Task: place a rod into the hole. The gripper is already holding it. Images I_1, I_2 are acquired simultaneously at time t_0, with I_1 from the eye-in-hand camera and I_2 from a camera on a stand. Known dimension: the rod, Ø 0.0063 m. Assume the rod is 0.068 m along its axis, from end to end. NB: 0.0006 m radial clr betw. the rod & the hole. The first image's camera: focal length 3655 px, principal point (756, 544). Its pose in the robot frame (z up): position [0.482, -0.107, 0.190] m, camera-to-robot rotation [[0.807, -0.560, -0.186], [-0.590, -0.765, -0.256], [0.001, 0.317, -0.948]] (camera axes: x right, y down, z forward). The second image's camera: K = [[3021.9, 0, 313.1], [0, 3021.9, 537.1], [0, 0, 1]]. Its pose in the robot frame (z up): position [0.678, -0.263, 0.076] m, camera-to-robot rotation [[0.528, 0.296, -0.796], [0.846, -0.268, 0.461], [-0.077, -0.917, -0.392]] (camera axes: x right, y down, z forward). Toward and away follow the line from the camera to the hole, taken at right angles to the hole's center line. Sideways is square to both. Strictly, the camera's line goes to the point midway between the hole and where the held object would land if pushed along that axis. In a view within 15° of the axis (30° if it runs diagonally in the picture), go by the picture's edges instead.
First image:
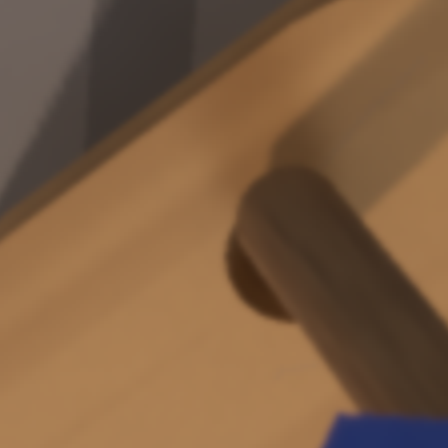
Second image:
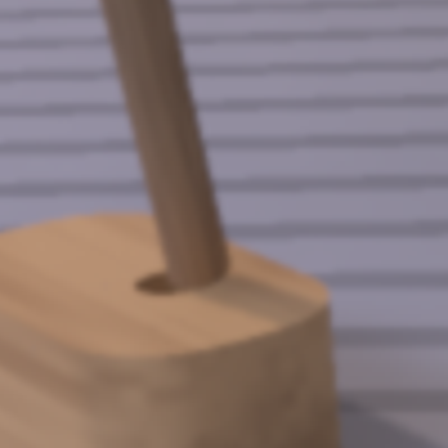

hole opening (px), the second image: (172, 282)
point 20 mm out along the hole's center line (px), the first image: (244, 352)
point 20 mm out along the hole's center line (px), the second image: (152, 80)
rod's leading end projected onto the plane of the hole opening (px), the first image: (291, 212)
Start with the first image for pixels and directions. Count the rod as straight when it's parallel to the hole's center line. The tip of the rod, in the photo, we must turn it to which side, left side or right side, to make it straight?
right
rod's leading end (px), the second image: (199, 270)
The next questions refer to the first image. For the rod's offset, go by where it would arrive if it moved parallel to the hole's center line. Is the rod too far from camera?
No
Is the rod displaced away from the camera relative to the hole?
No
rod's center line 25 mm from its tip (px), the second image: (148, 53)
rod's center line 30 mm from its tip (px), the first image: (419, 388)
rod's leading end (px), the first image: (288, 217)
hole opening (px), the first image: (290, 259)
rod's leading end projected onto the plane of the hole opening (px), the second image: (201, 281)
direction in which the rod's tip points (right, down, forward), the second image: [0.16, 0.73, 0.66]
